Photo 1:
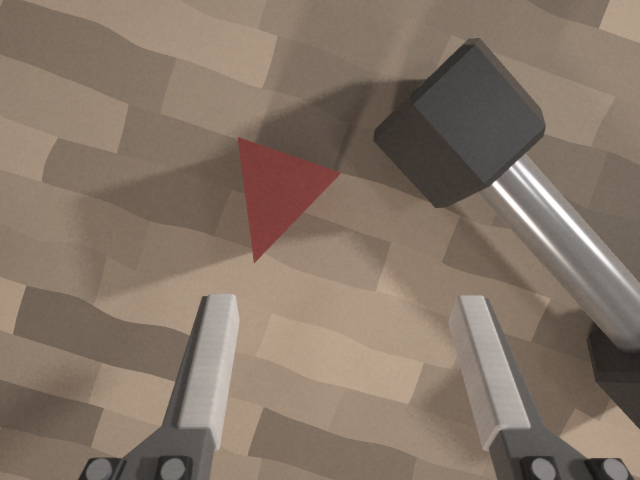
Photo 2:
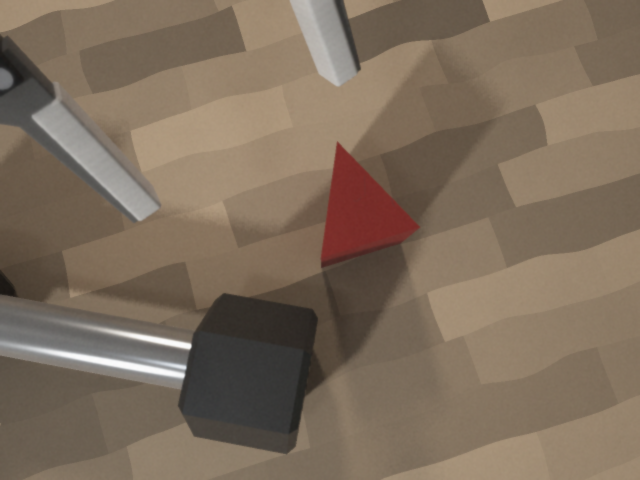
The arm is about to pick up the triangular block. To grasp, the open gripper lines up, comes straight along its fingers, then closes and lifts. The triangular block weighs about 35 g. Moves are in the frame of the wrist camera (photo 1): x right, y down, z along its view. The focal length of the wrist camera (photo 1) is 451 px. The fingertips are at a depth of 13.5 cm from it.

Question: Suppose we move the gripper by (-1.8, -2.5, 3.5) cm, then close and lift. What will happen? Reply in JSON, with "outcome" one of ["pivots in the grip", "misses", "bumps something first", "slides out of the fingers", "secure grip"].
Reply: {"outcome": "slides out of the fingers"}
